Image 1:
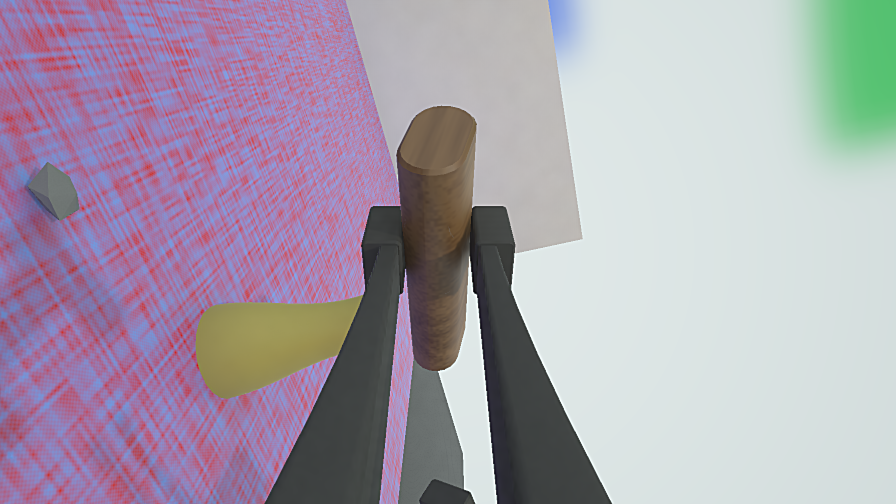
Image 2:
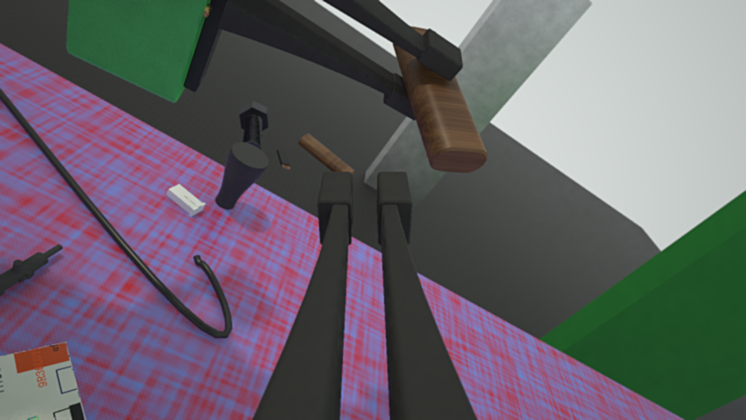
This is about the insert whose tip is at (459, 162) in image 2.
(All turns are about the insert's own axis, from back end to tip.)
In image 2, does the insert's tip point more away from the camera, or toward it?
Toward
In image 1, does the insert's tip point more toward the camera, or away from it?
Away
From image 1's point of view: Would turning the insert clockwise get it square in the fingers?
No
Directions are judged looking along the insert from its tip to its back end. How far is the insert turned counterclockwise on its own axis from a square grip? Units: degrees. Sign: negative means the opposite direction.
14.2
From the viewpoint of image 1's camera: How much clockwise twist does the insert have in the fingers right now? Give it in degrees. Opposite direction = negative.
14.2
